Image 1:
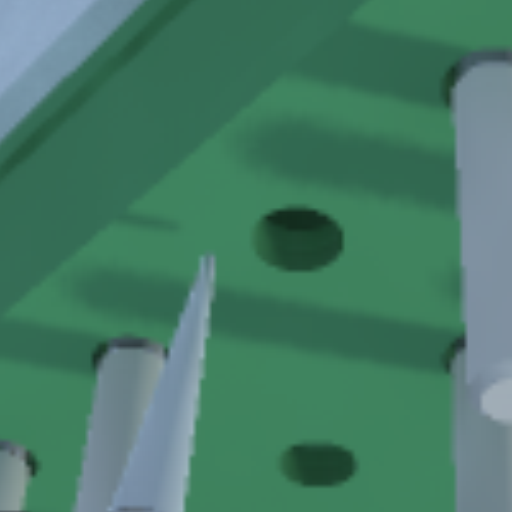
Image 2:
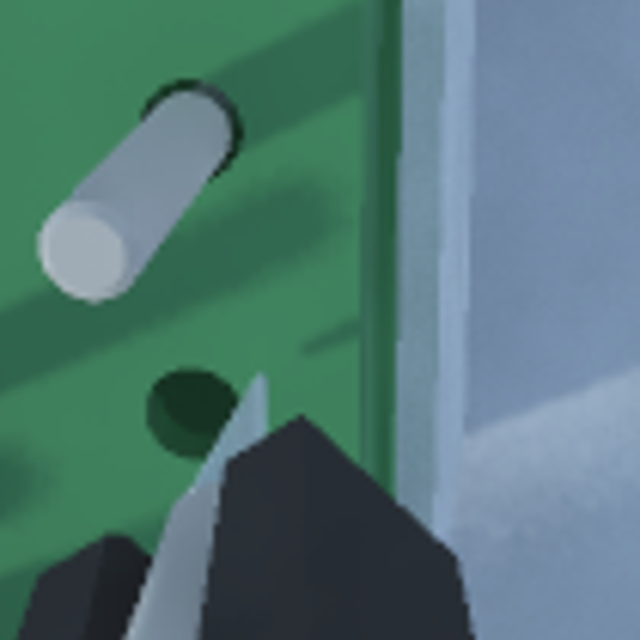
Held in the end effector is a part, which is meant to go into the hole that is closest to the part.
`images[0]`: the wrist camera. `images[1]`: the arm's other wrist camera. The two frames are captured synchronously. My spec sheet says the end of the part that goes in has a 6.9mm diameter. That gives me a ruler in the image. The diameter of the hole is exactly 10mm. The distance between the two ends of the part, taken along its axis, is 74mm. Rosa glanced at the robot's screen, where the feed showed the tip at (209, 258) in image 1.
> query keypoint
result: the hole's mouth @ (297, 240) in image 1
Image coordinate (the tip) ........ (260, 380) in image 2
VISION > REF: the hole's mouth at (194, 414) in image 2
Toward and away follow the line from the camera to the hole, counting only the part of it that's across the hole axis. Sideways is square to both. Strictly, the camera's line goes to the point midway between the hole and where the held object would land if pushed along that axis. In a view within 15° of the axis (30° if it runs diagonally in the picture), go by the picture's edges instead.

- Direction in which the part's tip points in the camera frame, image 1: [0.20, -0.59, 0.78]
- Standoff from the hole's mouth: 3.6 mm
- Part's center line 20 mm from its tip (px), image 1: (174, 403)
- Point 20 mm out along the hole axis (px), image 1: (288, 385)
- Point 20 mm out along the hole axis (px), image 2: (149, 499)
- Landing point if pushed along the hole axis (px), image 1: (212, 234)
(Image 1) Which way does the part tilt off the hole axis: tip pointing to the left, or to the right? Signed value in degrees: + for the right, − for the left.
5
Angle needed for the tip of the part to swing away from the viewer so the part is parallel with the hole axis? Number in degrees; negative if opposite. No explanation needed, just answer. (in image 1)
0
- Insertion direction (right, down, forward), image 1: [0.11, -0.60, 0.79]
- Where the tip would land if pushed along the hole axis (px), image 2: (266, 367)
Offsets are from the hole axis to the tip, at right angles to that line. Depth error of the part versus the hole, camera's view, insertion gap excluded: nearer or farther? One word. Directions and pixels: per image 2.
nearer
